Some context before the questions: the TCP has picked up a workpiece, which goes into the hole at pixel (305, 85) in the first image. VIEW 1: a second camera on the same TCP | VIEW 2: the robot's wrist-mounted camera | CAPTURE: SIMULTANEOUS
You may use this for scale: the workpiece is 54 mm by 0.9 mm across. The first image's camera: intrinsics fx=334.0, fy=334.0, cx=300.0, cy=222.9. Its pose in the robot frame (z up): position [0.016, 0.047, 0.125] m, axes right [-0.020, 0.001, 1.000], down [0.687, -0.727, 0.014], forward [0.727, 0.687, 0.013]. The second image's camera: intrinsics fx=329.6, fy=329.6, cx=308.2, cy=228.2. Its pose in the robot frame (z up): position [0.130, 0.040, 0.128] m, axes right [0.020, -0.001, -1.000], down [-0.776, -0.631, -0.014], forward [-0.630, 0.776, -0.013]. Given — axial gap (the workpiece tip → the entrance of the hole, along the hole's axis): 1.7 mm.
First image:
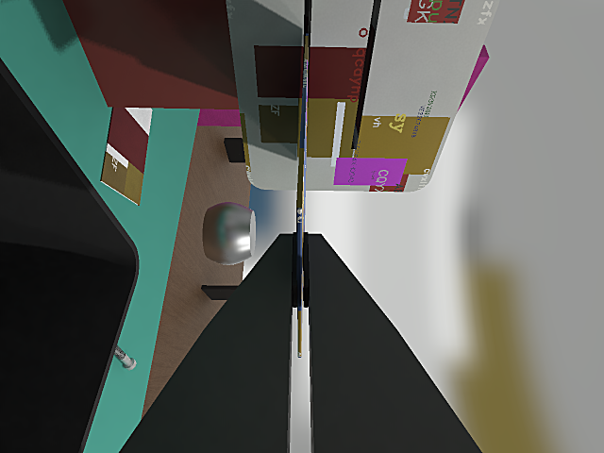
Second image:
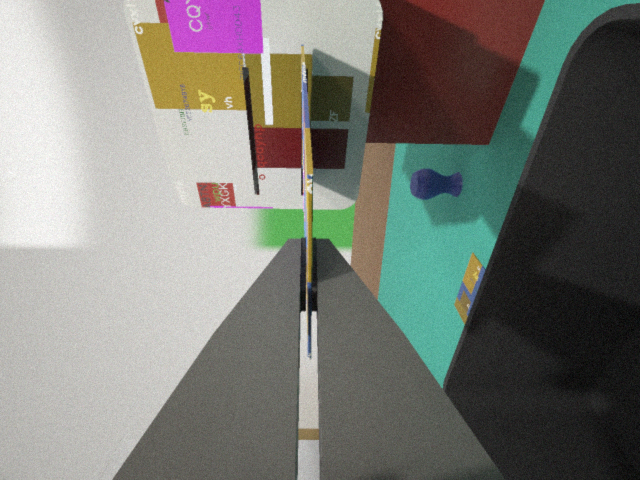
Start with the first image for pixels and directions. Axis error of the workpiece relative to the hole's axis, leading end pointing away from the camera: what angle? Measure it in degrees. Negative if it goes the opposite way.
1
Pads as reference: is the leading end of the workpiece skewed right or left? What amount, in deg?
Right, 2°
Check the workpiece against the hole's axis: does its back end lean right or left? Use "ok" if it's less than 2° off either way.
ok
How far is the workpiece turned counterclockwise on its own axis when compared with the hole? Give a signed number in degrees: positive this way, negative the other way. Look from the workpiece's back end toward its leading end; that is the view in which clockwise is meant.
1
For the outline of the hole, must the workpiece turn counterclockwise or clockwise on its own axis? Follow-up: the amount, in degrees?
Clockwise, 1°
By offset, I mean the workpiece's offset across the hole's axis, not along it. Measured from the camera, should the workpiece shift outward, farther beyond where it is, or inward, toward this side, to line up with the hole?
Inward
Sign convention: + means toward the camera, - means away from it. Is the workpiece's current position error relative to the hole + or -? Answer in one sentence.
The error is -.
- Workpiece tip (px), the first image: (306, 109)
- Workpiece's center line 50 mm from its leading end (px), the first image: (303, 192)
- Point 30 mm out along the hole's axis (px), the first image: (306, 127)
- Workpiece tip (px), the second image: (303, 120)
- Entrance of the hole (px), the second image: (304, 140)
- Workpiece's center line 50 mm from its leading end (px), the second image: (305, 190)
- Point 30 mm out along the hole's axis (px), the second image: (303, 176)
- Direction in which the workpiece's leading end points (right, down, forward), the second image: [-0.03, -0.65, 0.76]
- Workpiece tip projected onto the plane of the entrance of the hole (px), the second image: (303, 118)
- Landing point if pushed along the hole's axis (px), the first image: (306, 107)
